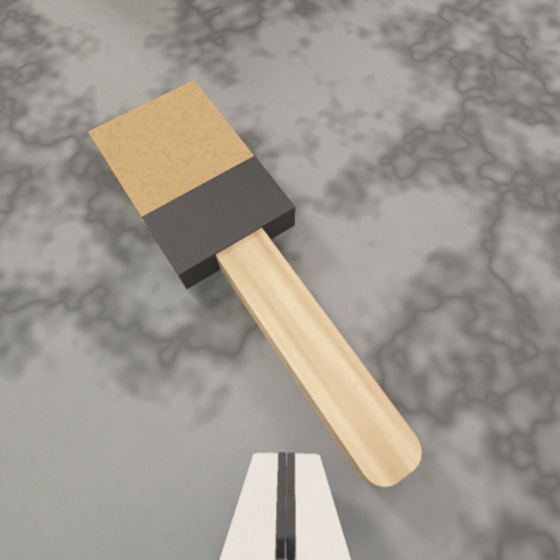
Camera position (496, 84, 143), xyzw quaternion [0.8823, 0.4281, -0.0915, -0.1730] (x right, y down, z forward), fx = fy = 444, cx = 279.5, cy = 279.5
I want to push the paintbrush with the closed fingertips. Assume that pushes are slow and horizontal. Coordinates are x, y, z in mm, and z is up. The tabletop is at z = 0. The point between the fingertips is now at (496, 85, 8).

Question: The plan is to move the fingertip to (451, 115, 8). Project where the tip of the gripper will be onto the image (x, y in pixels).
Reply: (274, 285)

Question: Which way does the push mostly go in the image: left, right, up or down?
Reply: up

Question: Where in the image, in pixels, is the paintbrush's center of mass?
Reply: (231, 235)

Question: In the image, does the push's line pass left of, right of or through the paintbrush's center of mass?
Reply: Right of it

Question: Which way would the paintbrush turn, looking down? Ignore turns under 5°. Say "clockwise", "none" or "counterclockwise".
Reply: counterclockwise
